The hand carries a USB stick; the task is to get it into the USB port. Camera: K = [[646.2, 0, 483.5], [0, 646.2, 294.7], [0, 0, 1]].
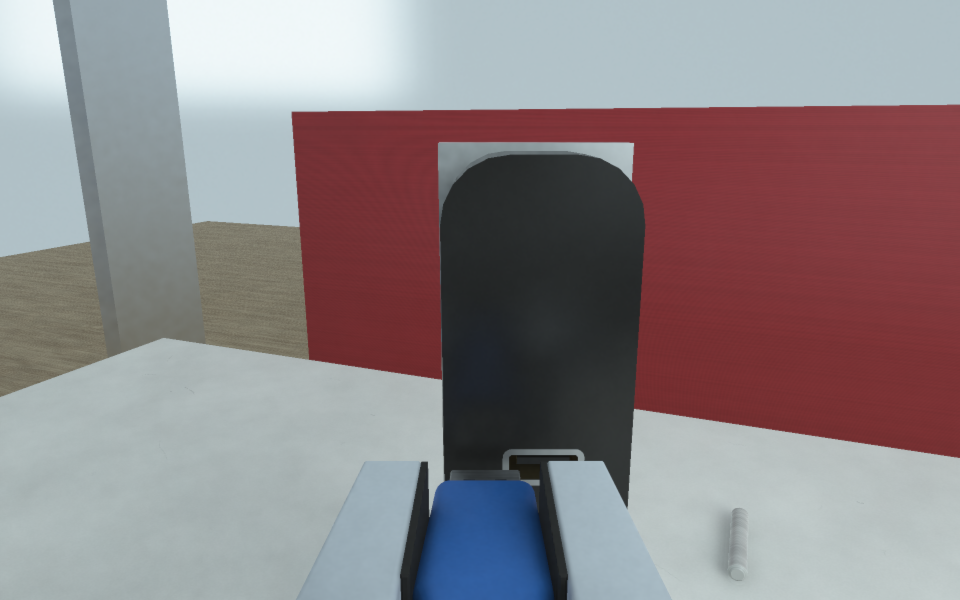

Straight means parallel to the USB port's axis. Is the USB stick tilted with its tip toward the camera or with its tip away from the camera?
It's tilted 11° with its tip away from the camera.
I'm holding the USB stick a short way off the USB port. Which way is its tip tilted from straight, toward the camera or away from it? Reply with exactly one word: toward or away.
away
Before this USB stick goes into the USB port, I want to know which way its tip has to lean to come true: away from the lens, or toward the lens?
Toward the lens
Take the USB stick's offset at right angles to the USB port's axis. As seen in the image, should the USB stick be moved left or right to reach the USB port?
Right
